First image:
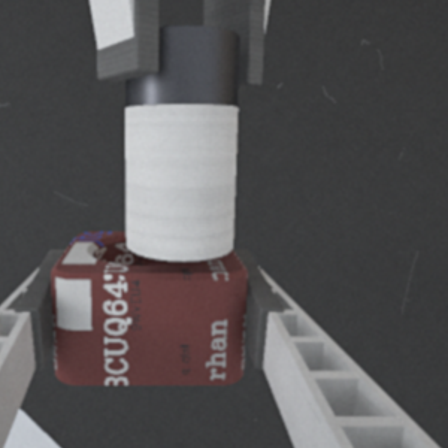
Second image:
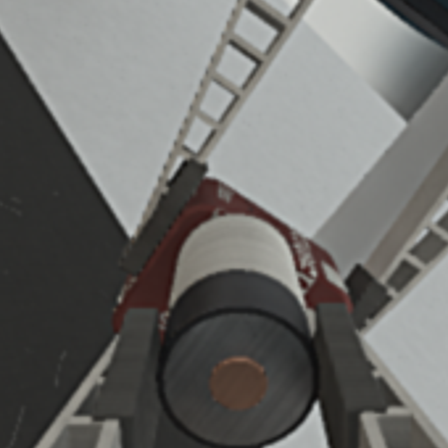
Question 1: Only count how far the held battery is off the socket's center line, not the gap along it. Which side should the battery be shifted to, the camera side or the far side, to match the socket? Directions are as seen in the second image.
The far side, 20.8 mm.

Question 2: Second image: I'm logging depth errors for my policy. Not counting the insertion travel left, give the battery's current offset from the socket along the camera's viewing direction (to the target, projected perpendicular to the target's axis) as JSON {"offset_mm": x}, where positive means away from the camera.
{"offset_mm": -20.8}
